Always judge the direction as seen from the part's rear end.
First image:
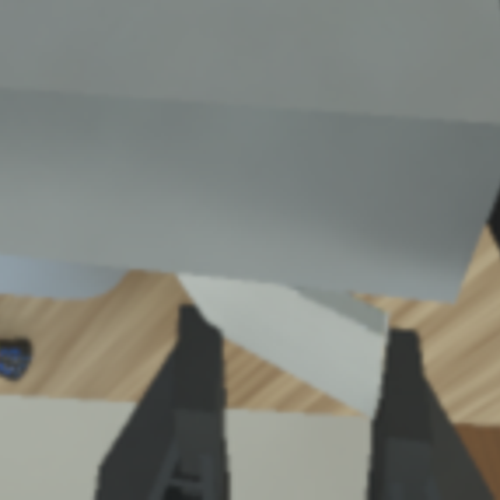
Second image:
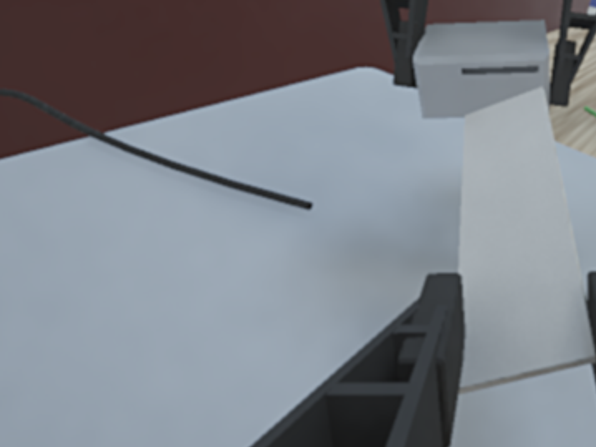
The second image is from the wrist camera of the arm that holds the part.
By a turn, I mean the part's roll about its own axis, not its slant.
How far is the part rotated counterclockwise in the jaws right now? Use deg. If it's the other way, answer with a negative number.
20.2
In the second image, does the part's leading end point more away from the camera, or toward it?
away
